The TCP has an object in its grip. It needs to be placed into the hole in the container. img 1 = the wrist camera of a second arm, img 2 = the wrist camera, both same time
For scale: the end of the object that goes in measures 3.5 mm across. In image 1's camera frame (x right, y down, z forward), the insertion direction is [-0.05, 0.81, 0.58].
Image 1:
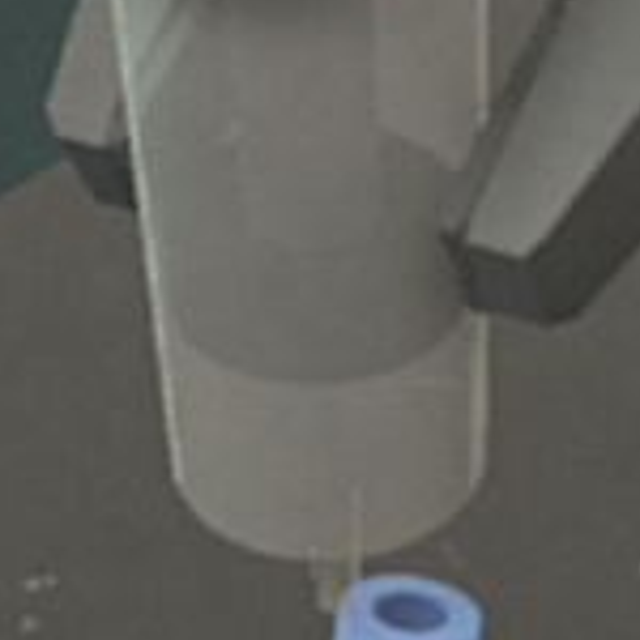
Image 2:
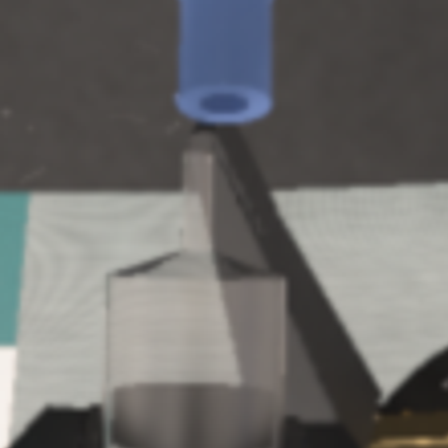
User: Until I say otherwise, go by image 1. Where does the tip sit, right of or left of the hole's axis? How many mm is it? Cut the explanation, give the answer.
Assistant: Left, 5 mm

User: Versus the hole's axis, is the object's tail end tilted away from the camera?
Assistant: No

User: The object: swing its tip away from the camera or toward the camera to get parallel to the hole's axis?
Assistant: Toward

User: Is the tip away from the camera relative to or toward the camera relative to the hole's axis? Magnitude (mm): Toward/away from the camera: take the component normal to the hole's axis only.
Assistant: Toward, 5 mm

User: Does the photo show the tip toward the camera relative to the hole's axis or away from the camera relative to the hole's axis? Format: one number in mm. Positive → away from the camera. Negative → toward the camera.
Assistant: -5

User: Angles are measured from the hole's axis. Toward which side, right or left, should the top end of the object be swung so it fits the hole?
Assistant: right

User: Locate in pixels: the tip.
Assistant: [337, 598]

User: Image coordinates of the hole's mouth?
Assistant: [410, 612]

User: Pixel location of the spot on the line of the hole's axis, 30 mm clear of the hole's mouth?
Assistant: [464, 225]

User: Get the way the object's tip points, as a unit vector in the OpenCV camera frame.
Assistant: [0.11, 0.63, 0.77]

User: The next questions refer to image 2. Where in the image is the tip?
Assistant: [198, 153]

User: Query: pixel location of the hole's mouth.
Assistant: [224, 104]

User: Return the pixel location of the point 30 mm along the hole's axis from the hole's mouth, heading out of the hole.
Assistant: [217, 373]

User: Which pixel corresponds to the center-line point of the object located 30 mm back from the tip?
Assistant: [192, 413]

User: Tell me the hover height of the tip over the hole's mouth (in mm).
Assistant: 3 mm

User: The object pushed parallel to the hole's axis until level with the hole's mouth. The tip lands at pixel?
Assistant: [199, 128]

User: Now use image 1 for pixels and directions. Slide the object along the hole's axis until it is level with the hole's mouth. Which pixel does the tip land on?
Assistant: [332, 638]

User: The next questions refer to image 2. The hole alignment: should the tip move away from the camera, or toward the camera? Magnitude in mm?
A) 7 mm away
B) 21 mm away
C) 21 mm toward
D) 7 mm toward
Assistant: D

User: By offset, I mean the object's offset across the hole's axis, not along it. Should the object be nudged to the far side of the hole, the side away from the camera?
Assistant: No
